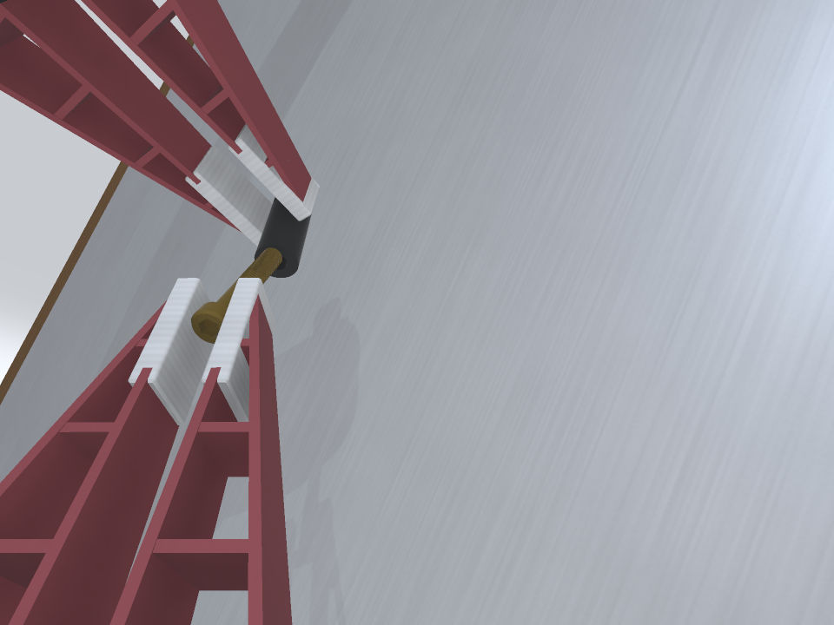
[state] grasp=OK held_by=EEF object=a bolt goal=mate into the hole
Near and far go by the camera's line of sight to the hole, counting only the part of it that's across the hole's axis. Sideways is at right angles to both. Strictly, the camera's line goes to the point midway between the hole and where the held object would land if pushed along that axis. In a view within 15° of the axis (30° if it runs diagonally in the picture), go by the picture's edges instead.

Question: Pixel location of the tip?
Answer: (272, 256)
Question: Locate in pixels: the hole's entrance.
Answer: (276, 262)
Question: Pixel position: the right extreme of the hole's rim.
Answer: (287, 265)
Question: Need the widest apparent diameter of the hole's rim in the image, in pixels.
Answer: 22
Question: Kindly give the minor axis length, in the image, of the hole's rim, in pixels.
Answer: 15
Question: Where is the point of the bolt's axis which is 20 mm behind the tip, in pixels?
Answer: (244, 288)
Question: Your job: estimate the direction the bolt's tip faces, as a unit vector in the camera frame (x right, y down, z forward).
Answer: [0.12, -0.52, 0.85]
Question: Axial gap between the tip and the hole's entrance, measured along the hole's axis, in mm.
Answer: 3 mm
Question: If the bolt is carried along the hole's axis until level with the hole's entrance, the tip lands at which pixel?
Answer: (274, 250)
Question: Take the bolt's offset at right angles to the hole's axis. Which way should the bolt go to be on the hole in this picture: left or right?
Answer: right
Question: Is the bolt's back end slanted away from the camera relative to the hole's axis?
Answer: no
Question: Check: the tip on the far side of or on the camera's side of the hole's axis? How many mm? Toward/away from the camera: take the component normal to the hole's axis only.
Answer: 4 mm to the camera's side
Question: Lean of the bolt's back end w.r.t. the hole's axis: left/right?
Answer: left
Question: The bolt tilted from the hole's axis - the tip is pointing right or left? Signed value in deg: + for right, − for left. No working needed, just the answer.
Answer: +12.5
